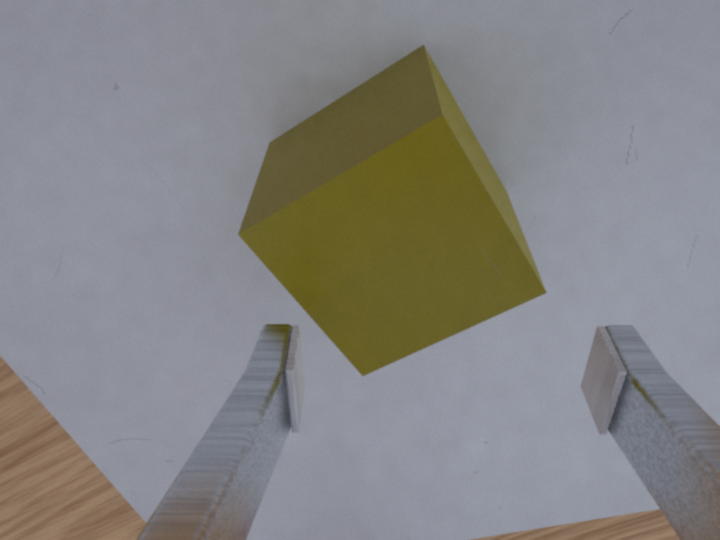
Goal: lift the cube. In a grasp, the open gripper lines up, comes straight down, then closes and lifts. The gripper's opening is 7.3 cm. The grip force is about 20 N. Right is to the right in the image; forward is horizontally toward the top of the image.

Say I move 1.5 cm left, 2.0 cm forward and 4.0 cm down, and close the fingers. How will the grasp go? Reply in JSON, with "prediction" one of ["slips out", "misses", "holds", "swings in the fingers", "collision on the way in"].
{"prediction": "collision on the way in"}

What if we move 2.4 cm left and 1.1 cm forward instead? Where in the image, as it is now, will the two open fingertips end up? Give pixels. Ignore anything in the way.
(203, 321) and (499, 322)

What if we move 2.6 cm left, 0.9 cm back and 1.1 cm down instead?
(214, 353) and (474, 354)
